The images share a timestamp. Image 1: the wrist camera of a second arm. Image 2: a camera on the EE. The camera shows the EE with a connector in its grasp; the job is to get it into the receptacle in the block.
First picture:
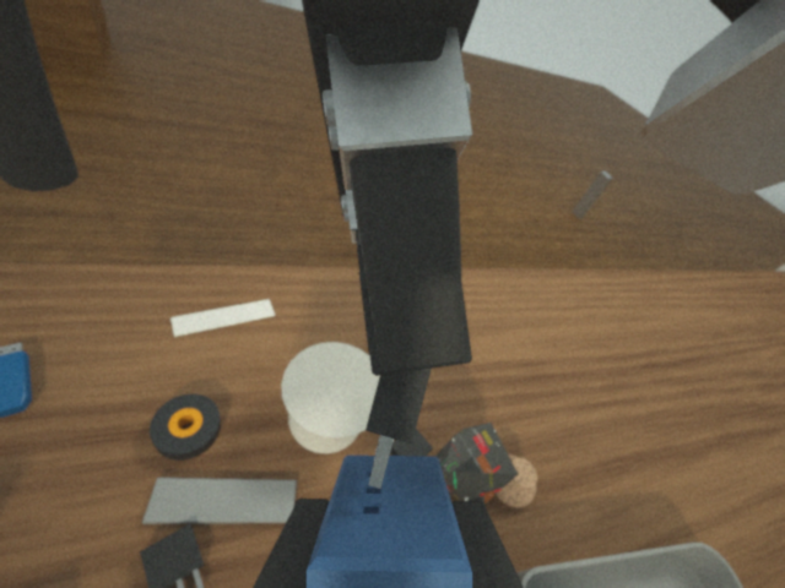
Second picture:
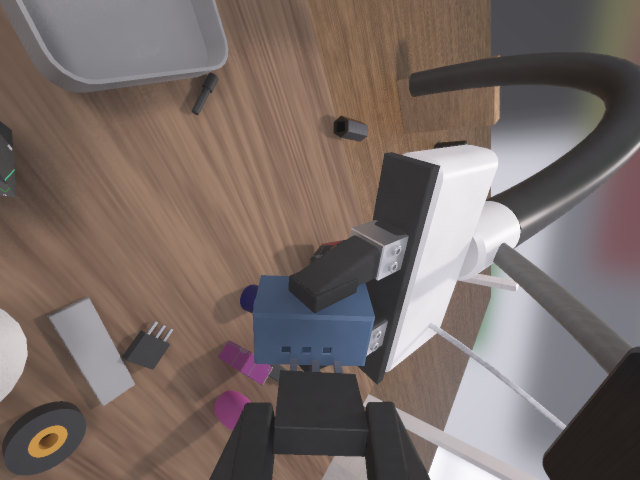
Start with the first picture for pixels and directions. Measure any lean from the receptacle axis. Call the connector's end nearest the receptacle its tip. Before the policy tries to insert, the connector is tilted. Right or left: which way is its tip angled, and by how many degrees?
Left, 14 degrees
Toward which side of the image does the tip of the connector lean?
Left
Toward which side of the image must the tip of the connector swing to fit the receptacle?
Right
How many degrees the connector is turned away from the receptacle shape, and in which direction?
2° clockwise
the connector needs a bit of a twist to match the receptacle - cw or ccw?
ccw
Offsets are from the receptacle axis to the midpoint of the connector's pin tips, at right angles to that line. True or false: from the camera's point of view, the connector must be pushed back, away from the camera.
True
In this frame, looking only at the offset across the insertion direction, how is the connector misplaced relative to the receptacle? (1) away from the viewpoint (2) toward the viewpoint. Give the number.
2
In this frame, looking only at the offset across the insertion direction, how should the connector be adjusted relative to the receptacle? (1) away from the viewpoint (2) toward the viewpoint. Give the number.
1
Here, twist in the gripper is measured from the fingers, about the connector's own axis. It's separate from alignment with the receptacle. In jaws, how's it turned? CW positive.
+6°
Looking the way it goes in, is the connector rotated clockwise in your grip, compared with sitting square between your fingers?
Yes
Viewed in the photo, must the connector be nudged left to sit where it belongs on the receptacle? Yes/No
Yes
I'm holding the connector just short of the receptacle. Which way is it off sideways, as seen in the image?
Right.
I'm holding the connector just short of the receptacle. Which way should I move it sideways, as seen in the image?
Left.
